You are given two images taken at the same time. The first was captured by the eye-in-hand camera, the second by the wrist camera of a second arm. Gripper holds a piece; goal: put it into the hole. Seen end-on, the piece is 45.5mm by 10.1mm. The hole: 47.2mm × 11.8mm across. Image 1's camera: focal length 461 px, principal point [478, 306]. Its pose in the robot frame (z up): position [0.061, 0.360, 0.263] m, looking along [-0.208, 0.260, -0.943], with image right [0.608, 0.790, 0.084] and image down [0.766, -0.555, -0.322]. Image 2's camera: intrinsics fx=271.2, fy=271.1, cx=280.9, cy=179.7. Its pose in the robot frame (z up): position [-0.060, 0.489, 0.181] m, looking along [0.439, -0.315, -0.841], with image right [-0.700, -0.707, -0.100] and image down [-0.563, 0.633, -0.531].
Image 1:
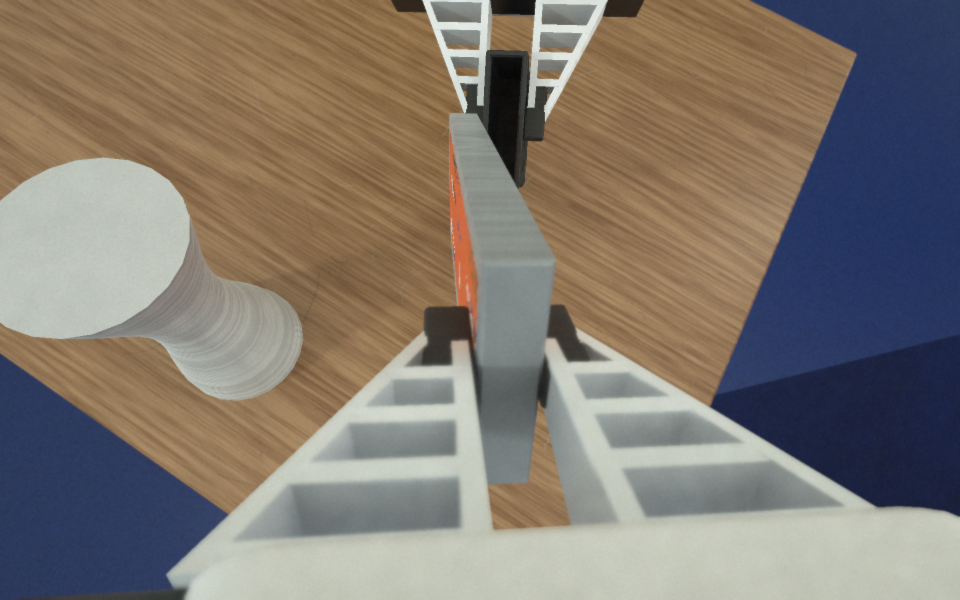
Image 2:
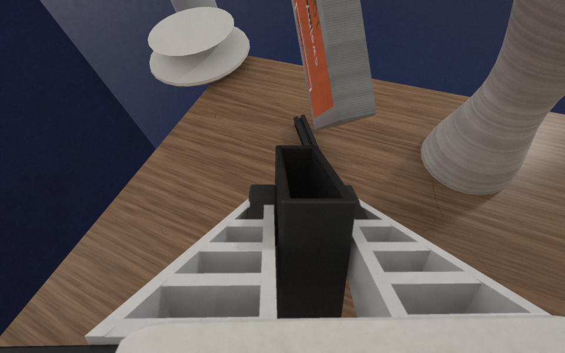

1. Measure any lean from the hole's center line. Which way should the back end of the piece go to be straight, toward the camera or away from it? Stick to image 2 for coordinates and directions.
Toward the camera, by 11°.
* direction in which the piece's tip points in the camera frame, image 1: [-0.09, -0.51, 0.85]
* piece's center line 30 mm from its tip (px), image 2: [324, 37]
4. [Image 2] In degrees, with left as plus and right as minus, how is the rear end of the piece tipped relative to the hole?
+14°
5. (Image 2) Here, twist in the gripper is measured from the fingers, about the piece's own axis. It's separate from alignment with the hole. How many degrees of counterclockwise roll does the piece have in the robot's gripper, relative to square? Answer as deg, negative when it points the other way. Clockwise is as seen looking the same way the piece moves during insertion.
0
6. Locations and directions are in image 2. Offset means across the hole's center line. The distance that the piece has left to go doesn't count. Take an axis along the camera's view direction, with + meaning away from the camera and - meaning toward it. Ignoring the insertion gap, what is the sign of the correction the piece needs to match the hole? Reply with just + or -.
-
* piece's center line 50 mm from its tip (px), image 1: [472, 219]
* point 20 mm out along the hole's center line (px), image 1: [499, 118]
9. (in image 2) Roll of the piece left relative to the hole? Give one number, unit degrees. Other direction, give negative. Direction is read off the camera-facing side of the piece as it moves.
-1
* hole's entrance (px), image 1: [502, 123]
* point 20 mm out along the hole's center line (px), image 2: [308, 94]
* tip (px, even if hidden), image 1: [462, 174]
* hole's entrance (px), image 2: [304, 165]
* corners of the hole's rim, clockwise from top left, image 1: [491, 56], [522, 57], [513, 185], [484, 183]
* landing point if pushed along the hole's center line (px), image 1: [465, 174]
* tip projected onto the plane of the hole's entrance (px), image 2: [336, 149]
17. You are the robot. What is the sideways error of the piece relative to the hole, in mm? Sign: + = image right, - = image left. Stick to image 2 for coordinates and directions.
+9.8 mm
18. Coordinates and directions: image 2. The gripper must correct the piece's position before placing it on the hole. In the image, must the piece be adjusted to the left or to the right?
To the left
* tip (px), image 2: [338, 124]
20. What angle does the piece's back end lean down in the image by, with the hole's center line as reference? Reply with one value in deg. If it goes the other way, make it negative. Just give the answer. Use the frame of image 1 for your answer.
14
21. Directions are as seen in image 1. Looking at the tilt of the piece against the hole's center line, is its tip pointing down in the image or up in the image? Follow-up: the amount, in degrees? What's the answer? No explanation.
up, 14°
